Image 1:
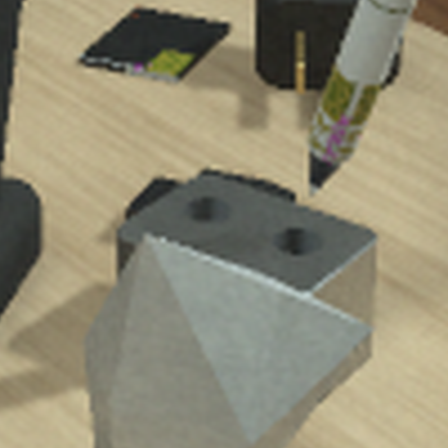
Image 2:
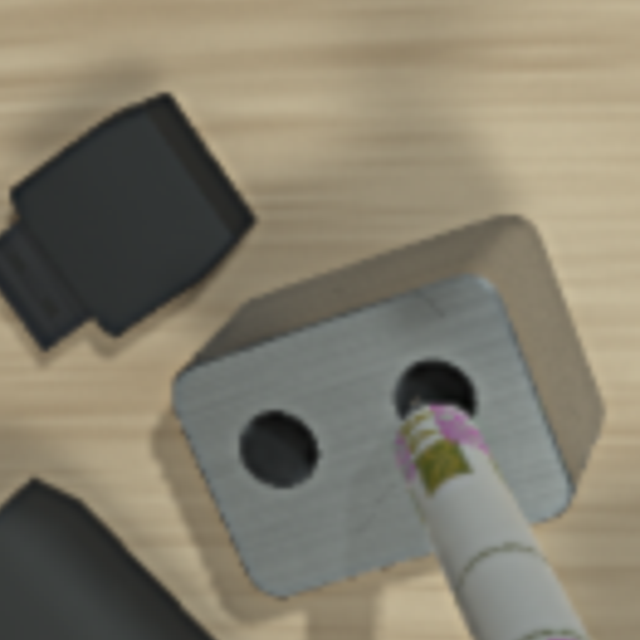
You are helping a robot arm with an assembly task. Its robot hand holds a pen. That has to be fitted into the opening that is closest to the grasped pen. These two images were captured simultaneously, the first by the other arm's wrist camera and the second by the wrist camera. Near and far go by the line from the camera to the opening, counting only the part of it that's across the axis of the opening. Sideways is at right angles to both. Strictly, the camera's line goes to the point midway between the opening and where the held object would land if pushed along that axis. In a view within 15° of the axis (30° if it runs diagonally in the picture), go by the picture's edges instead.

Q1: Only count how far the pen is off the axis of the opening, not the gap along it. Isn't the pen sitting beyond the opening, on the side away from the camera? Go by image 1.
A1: Yes

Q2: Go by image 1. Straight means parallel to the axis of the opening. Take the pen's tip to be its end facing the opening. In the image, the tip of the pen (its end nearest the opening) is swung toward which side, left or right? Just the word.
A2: left

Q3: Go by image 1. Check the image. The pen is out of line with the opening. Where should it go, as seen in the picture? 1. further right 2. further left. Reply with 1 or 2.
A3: 2

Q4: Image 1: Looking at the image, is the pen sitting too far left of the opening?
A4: No

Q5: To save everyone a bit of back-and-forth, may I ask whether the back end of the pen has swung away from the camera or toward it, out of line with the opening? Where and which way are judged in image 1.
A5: Toward
